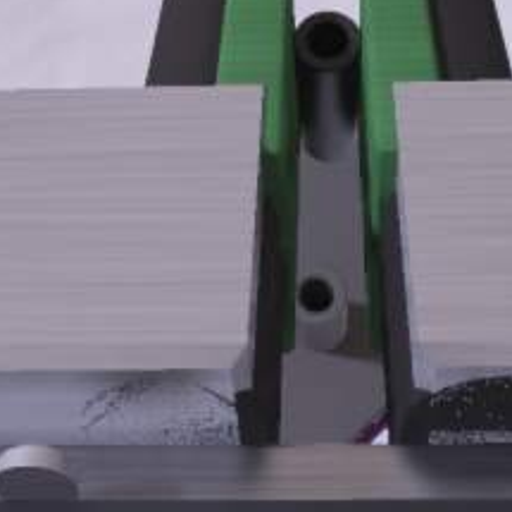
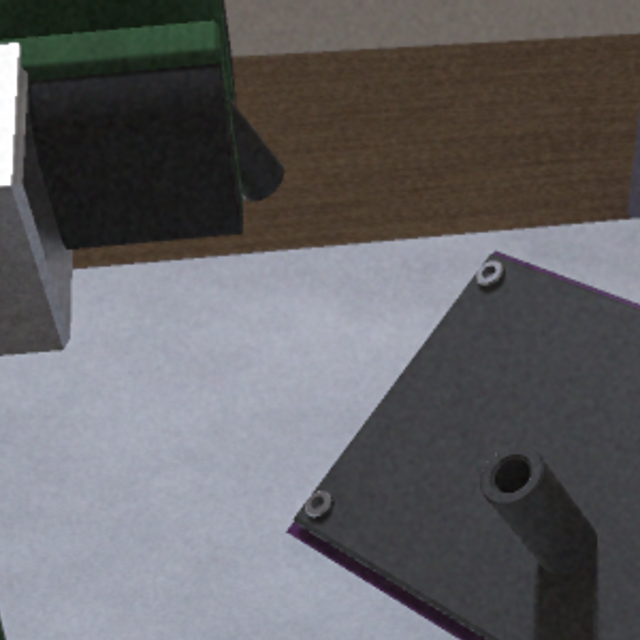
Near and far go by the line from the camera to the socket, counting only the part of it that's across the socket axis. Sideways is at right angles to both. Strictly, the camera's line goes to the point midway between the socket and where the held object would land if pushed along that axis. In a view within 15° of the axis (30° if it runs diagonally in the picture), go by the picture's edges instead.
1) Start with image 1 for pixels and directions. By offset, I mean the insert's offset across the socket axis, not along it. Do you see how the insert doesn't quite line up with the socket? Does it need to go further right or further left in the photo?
It needs to go further left.

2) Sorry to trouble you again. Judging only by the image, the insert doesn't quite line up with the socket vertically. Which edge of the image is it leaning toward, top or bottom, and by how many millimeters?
Bottom, 1.1 mm

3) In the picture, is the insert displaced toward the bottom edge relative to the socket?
Yes
